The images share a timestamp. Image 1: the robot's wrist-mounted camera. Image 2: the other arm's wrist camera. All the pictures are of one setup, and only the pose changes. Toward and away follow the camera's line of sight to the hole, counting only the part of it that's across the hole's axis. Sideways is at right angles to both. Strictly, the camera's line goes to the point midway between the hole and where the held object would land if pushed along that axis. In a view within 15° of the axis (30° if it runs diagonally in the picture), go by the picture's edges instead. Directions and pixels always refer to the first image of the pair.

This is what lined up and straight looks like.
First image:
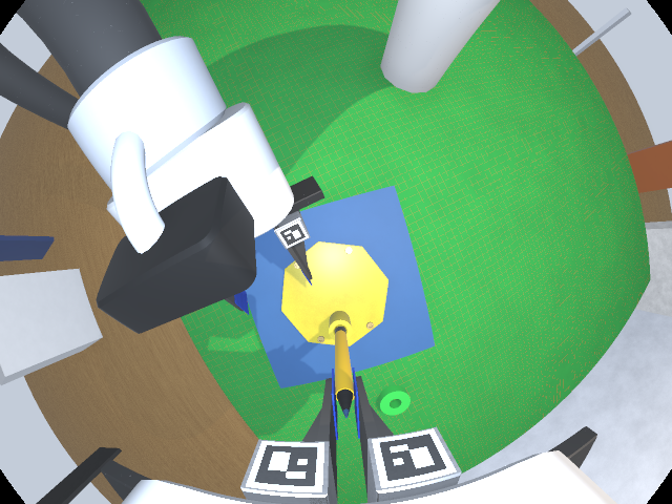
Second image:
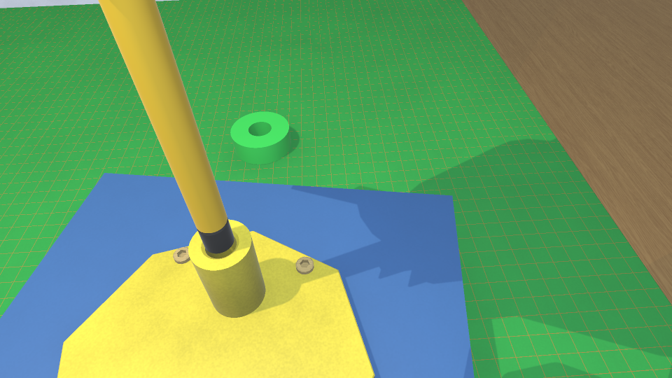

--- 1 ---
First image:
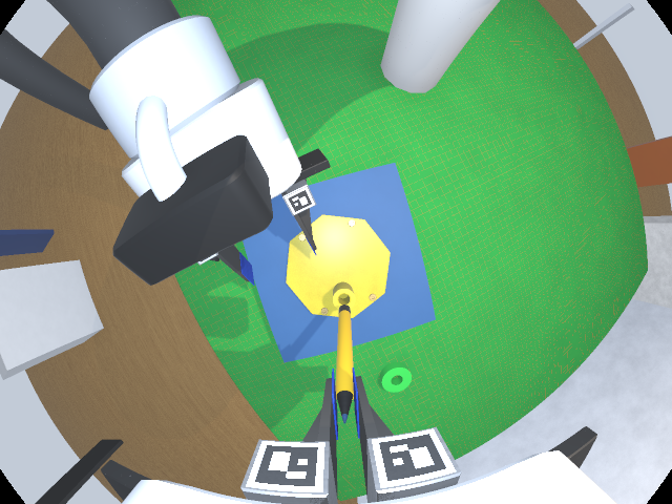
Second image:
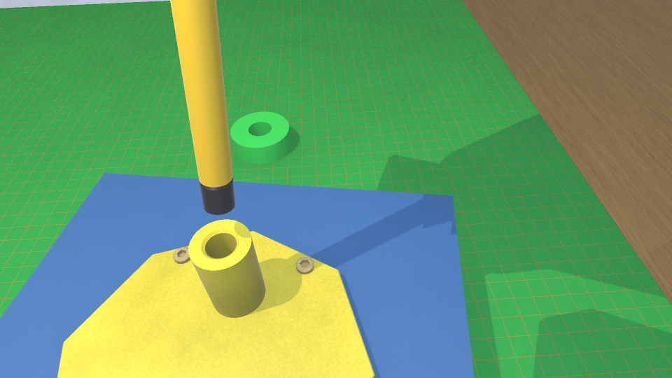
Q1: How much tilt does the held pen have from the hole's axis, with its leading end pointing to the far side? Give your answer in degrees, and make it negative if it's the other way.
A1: -9
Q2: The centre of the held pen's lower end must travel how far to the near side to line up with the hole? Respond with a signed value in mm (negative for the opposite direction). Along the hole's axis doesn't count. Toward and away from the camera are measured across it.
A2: 4.2
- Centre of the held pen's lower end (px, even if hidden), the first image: (344, 309)
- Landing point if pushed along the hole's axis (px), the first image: (344, 305)

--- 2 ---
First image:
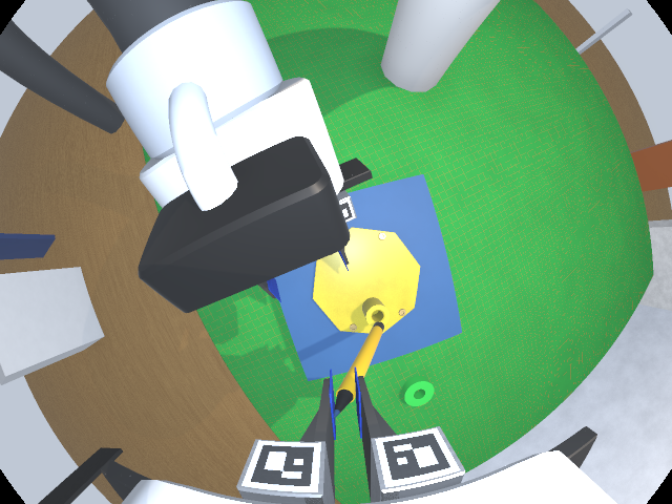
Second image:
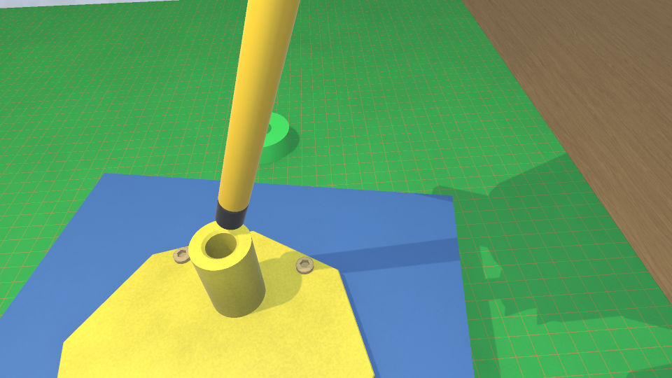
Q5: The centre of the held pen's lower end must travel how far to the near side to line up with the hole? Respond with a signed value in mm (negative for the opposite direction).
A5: 6.4
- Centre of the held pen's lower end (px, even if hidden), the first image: (379, 326)
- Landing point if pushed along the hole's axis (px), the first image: (378, 325)

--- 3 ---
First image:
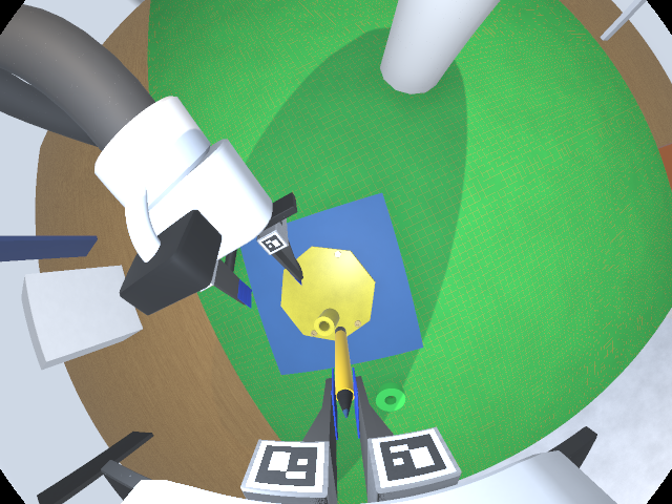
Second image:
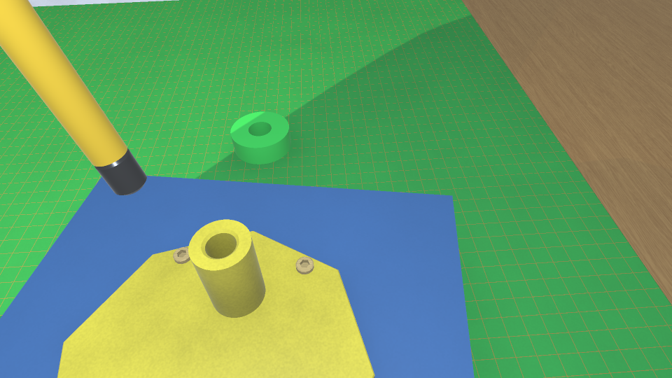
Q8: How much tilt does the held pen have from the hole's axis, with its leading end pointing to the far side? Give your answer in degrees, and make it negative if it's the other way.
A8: 5
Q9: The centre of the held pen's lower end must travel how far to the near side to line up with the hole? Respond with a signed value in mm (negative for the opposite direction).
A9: -12.4
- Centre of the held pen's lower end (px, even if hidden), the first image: (340, 331)
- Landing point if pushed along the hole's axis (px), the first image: (344, 322)
